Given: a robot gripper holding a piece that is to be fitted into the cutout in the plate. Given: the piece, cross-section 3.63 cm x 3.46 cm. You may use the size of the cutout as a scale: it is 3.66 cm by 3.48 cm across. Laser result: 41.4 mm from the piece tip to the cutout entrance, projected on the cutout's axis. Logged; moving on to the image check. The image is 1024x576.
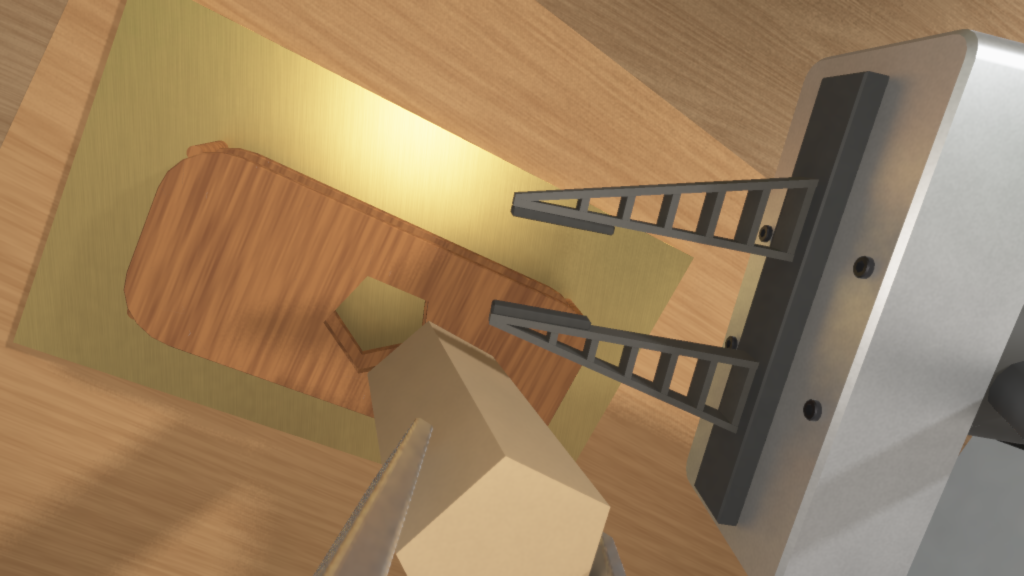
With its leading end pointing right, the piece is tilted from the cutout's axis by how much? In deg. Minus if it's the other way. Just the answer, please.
-7

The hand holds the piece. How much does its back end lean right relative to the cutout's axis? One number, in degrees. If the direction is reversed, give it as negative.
7

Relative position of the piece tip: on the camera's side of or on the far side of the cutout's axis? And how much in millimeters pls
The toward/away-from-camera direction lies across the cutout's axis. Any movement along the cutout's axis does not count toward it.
1.3 mm to the far side

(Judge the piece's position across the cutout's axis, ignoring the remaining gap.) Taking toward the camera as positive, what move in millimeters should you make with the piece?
1.3 mm

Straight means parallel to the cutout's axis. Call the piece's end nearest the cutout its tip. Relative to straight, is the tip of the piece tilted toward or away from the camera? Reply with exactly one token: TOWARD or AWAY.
AWAY

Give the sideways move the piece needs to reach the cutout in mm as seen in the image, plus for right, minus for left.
-17.0 mm

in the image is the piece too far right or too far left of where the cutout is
too far right

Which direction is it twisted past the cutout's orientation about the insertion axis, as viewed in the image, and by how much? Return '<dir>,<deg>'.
clockwise,8

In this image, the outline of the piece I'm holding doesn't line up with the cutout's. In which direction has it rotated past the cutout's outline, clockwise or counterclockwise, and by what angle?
Clockwise, 8°.

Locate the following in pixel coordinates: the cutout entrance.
[380, 327]

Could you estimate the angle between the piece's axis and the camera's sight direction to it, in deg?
24

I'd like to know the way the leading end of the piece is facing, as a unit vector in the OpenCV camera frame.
[-0.29, -0.22, 0.93]

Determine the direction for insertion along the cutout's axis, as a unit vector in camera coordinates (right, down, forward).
[-0.16, -0.30, 0.94]

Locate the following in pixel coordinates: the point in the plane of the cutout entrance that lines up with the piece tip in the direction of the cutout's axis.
[428, 331]

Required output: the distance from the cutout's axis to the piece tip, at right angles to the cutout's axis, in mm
17.0
